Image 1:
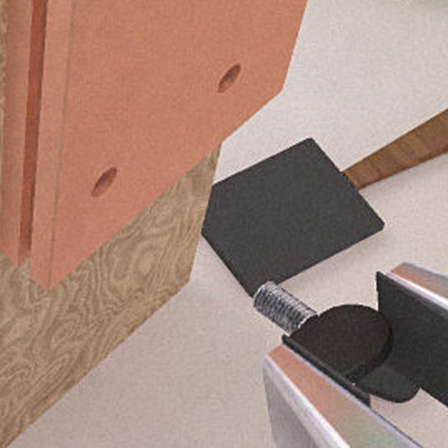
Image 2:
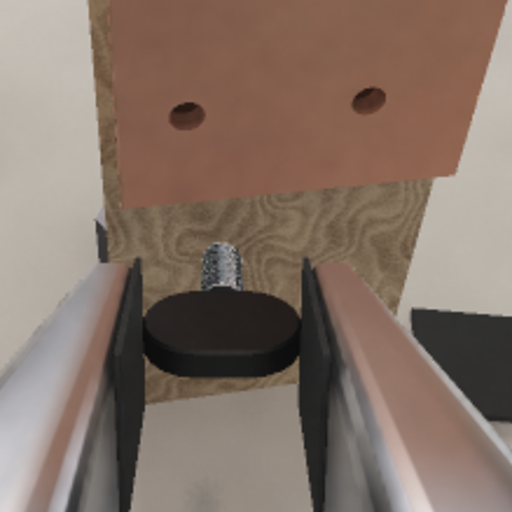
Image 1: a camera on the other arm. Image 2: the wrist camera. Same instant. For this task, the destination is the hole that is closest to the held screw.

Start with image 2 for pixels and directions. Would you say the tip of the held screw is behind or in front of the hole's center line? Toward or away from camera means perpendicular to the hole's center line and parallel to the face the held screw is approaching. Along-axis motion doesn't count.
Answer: In front
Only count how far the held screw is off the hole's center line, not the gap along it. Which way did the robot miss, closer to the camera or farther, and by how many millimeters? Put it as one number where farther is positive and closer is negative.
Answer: -3.5 mm
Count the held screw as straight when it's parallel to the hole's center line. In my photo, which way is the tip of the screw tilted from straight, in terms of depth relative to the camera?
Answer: Away from the camera
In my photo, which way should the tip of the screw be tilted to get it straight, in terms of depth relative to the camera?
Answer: Toward the camera
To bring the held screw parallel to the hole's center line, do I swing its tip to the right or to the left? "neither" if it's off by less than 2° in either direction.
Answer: Left
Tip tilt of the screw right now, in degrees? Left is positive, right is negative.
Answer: -6°
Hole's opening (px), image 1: (104, 182)
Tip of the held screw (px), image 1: (264, 296)
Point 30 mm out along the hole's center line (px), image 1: (249, 299)
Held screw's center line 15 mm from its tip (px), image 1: (333, 345)
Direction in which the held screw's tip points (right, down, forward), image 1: [-0.56, -0.46, 0.69]
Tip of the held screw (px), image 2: (221, 259)
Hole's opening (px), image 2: (187, 116)
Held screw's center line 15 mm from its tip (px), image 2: (221, 327)
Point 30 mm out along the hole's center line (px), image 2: (218, 263)
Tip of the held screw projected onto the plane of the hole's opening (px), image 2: (186, 99)
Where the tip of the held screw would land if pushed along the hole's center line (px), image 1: (105, 169)
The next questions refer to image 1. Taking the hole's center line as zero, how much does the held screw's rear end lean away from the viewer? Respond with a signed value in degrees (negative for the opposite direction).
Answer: -24
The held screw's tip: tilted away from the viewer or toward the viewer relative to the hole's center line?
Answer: Away
